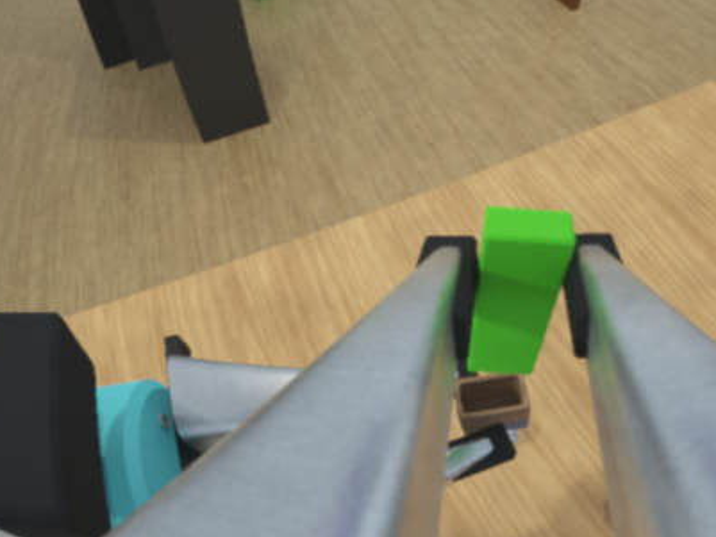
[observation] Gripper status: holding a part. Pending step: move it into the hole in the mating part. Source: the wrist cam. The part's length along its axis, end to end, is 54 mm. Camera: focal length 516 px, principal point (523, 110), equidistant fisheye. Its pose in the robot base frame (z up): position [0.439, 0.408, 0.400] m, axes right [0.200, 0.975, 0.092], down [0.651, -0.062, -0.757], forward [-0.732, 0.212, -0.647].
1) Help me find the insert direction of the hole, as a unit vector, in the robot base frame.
[0.01, 0.07, -1.00]

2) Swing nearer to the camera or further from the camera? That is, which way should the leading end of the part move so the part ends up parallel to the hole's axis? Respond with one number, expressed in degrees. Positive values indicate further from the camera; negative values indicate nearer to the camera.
6

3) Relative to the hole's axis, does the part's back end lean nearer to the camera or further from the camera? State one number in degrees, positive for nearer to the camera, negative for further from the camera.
-6

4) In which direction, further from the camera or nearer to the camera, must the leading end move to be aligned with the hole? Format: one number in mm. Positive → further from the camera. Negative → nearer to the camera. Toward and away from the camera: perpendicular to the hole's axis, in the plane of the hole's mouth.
-3.2

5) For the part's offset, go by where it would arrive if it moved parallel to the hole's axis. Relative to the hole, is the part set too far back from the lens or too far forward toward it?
Too far back from the lens, 3.2 mm.

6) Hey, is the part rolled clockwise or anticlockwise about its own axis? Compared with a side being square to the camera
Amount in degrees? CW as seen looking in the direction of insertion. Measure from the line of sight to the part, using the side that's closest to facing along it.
anticlockwise, 11°

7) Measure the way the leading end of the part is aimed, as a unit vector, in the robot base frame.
[0.10, -0.07, -0.99]

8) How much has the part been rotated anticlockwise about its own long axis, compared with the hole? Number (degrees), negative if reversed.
-10

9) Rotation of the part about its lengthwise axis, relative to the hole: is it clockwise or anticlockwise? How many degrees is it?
clockwise, 10°

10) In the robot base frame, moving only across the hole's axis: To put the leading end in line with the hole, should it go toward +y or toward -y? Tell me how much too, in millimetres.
-y, 3.5 mm

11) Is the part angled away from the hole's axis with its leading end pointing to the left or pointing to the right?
left

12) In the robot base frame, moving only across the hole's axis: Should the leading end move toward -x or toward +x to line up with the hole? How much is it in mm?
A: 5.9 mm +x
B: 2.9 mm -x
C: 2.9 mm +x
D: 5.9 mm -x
C
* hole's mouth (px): (490, 394)
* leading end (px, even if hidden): (500, 360)
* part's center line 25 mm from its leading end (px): (511, 308)
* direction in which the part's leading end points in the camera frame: [-0.14, 0.82, 0.55]
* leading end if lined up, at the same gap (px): (488, 372)
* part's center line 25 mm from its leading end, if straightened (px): (498, 319)
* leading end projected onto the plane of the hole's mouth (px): (501, 383)
